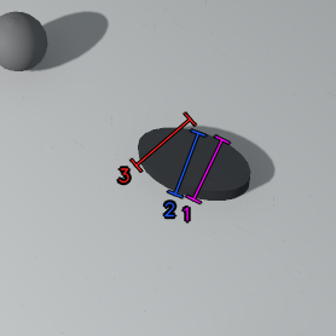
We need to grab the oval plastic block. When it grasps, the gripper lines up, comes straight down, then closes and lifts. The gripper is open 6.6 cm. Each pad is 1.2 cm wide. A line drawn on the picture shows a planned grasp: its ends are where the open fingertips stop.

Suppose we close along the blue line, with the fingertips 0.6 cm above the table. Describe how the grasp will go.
It's held firmly, and lifts cleanly.
